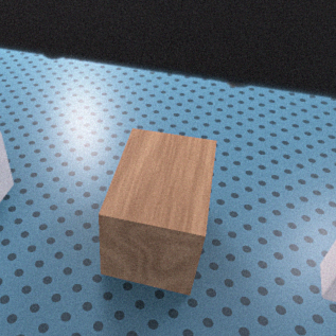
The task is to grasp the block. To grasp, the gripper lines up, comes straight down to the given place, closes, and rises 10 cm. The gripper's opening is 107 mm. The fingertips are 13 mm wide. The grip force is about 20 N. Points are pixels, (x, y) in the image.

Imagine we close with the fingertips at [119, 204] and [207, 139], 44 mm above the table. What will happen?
A finger hits the block on the way in.
